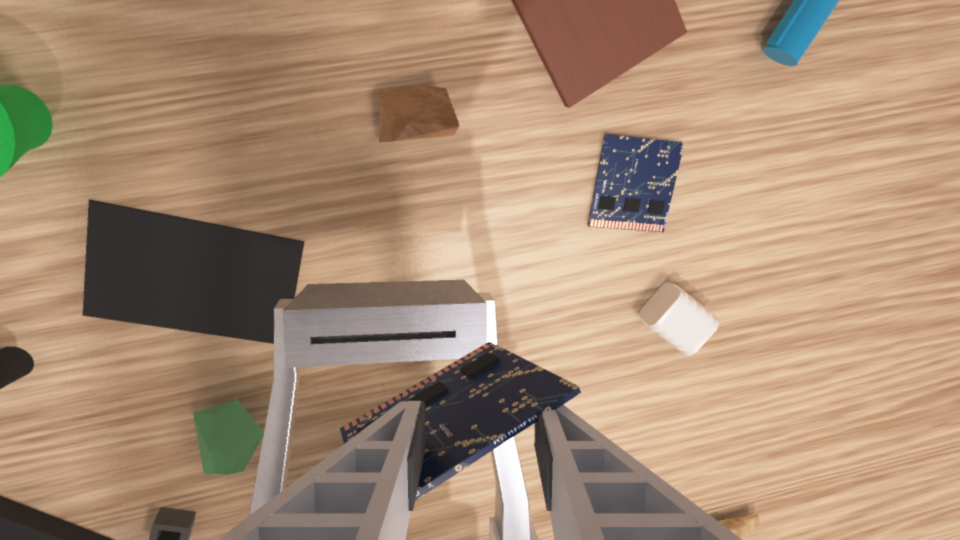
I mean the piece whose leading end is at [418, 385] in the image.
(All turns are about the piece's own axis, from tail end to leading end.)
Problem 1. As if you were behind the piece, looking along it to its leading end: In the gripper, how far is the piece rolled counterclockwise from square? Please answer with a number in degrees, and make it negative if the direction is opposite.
26
